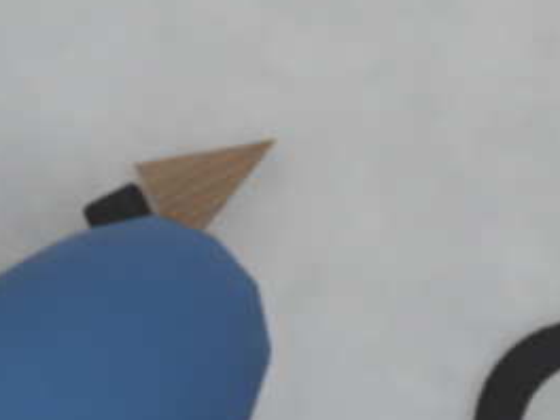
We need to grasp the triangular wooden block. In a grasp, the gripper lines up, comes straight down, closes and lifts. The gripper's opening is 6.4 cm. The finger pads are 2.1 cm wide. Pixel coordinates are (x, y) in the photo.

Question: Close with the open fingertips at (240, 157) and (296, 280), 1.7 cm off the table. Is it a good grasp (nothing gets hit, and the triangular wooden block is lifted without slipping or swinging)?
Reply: No
